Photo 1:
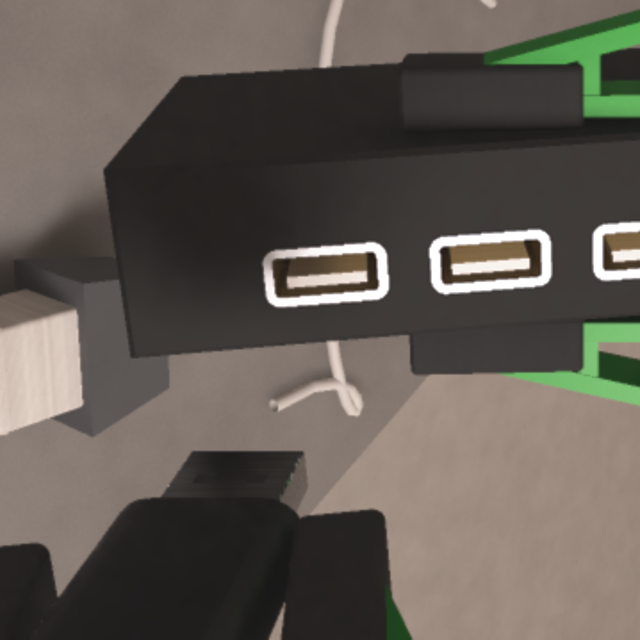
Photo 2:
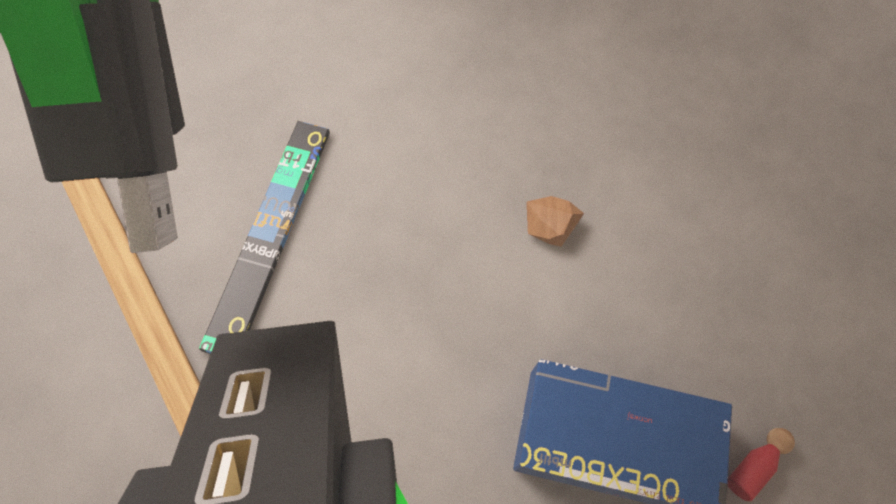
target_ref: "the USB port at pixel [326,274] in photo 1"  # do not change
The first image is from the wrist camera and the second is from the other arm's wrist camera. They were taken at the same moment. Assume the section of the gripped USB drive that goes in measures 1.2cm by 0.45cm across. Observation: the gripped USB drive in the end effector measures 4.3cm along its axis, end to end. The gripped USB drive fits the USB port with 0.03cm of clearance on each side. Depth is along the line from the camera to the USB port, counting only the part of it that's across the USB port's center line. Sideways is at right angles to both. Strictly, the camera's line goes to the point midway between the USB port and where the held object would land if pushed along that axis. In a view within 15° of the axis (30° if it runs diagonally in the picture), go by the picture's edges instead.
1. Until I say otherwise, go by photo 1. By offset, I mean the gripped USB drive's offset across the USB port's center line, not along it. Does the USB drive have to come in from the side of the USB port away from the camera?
Yes
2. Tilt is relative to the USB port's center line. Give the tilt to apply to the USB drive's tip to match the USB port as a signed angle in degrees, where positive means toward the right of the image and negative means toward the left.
-10°
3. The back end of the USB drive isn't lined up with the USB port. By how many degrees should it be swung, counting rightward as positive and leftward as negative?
+10°
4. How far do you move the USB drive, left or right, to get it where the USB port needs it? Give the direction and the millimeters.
4.7 mm right
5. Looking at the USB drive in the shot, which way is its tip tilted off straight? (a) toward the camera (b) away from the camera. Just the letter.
a
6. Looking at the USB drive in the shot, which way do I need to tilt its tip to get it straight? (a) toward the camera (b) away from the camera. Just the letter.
b
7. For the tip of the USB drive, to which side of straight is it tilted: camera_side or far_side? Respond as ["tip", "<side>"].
["tip", "camera_side"]
